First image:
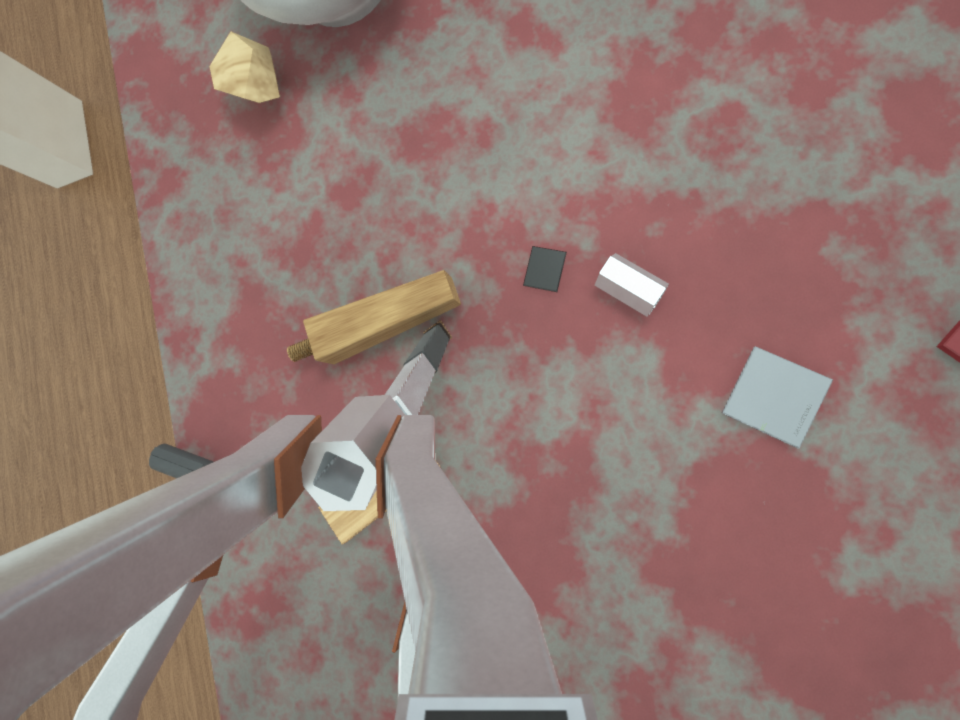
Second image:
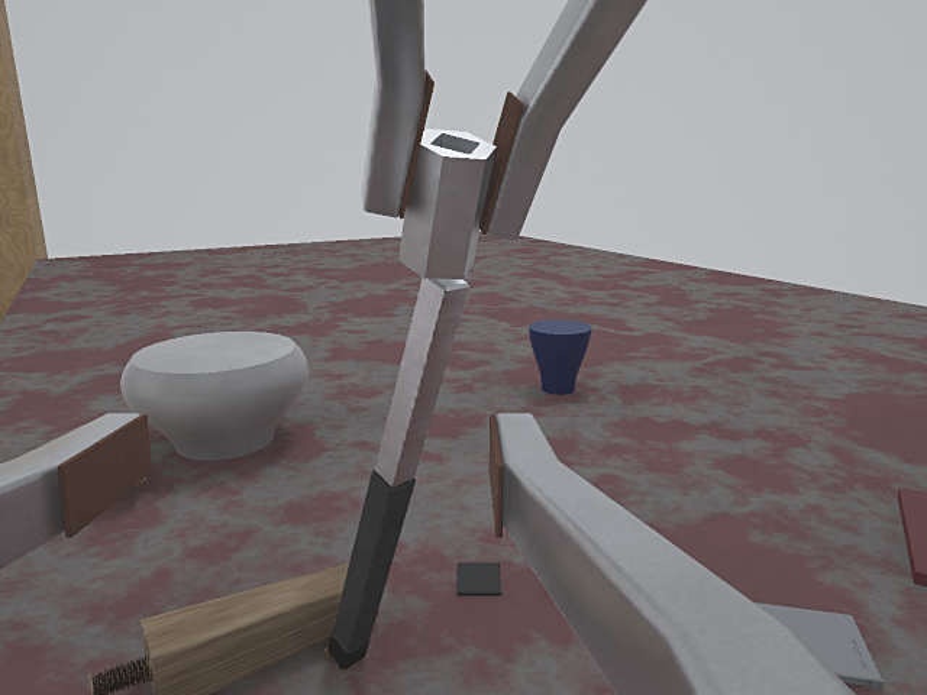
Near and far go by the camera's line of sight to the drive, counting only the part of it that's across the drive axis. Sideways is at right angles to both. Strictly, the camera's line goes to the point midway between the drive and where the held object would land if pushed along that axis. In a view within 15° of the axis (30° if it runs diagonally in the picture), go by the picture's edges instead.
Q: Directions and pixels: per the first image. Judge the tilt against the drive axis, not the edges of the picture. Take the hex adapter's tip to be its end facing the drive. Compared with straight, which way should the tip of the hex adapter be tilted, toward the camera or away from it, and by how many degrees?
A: Away from the camera, 7°
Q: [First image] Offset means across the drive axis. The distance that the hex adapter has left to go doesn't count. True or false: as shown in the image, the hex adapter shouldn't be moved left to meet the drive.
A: True
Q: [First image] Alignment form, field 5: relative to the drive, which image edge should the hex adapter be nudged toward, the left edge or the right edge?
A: Right edge
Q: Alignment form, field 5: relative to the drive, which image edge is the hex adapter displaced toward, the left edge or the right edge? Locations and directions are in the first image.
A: Left edge
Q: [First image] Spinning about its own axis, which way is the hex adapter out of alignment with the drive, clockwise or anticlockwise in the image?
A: It's out anticlockwise.
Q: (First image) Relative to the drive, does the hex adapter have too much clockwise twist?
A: No.
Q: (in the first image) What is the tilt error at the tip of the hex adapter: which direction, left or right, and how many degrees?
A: Right, 3°
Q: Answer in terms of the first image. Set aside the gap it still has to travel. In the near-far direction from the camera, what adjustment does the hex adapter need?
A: Move it nearer the camera.
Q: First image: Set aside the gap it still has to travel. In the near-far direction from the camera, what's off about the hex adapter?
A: It's too far from the camera.
